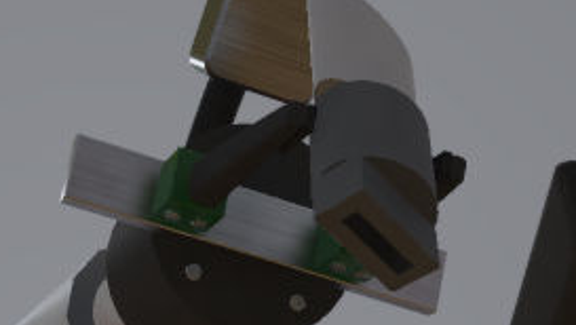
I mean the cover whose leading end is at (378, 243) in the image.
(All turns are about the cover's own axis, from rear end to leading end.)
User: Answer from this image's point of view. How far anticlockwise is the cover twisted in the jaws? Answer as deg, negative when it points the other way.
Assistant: -27
